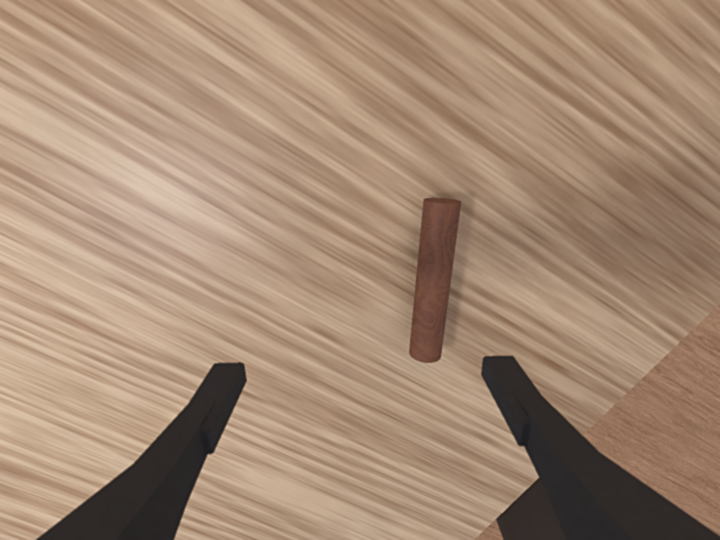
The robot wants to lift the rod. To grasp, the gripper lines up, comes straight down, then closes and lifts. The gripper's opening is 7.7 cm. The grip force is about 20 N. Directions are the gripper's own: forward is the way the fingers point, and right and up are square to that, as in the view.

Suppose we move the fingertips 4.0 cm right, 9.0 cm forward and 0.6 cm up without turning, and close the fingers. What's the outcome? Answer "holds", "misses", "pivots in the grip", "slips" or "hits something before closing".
holds

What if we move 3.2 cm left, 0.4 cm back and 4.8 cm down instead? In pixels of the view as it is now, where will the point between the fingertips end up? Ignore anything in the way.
(278, 490)

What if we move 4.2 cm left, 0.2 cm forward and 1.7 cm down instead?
(243, 410)

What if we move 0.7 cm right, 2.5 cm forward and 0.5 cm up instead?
(379, 319)
